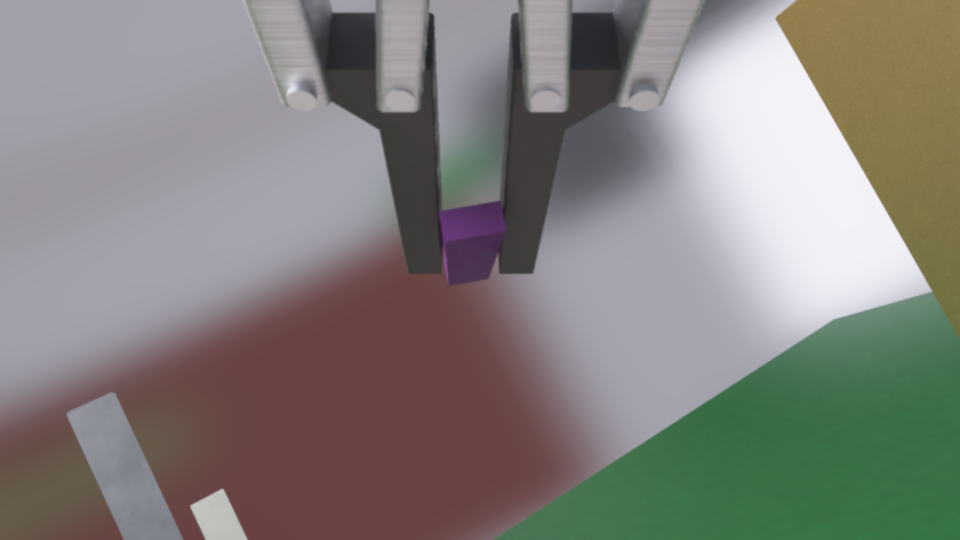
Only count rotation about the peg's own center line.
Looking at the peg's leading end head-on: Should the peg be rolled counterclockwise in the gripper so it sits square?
yes

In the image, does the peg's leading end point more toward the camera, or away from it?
away

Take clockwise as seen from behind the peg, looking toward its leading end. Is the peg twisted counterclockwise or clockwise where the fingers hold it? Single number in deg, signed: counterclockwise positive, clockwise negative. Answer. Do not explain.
10

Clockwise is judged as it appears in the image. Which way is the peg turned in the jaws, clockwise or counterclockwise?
counterclockwise

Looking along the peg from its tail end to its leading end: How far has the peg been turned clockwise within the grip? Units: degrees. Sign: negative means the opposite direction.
-10
